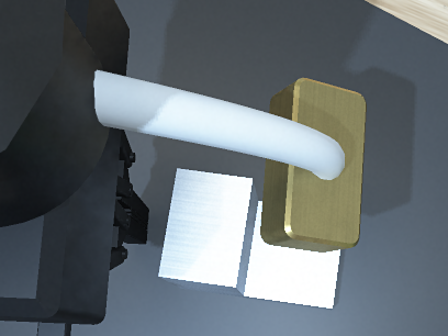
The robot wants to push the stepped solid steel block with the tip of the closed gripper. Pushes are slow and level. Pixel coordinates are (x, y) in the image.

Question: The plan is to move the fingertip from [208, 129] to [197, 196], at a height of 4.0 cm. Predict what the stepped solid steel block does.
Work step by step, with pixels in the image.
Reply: In the image, it goes mostly down.
The center of mass is at [231, 241]. Projected to the push's height, it's at [227, 235].
The push's line passes left of the center of mass.
Pushing down, left of the center of mass, turns it counterclockwise.
Answer: It slides, and turns counterclockwise by about 15° (seen from above).
